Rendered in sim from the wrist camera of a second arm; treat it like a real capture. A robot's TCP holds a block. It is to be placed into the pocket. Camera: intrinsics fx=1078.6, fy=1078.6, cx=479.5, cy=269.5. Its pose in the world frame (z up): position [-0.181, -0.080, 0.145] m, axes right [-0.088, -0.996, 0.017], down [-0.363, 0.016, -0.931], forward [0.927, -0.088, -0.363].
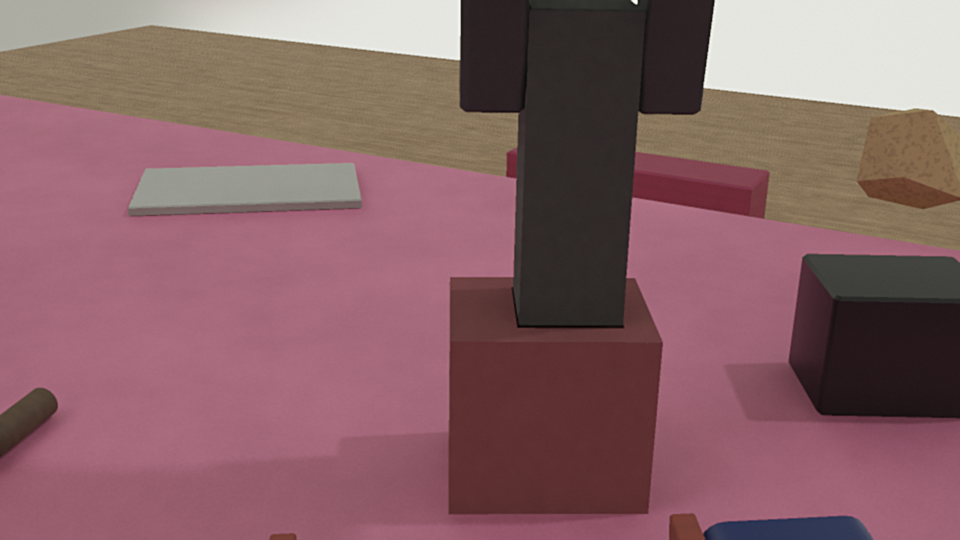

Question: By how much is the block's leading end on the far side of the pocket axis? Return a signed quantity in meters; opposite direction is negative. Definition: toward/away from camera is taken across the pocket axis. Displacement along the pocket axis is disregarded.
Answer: 0.000
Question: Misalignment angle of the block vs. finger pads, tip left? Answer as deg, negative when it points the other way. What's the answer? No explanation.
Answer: 0
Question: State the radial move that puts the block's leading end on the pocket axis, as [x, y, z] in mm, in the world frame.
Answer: [0.0, 0.0, 0.0]
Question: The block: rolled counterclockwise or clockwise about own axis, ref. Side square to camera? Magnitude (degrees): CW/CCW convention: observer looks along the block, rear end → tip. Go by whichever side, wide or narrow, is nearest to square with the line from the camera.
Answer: Counterclockwise, 7 degrees
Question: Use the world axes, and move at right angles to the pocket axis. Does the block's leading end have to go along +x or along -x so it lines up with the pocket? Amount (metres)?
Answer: 0.000 m
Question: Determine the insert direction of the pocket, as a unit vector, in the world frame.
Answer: [0.00, 0.00, -1.00]
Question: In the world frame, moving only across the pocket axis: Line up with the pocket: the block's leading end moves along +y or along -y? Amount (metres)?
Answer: 0.000 m
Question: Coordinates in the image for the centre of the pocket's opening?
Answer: (565, 307)
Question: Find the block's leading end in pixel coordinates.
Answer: (565, 306)
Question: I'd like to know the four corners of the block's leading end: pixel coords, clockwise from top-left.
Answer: (515, 287), (606, 288), (620, 326), (520, 325)
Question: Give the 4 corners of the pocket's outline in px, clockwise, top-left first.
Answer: (511, 287), (609, 287), (624, 328), (517, 328)
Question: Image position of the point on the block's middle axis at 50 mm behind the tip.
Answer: (576, 96)
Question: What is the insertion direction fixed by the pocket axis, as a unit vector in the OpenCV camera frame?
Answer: [-0.02, 0.93, 0.36]
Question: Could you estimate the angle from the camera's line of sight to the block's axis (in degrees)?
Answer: 67 degrees
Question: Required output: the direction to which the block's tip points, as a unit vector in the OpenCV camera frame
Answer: [-0.02, 0.93, 0.36]
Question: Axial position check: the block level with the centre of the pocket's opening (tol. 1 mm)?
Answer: Yes
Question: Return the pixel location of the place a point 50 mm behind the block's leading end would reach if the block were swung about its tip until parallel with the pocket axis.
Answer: (576, 96)
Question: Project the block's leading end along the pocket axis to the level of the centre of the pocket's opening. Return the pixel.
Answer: (565, 306)
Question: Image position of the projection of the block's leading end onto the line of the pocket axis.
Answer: (565, 306)
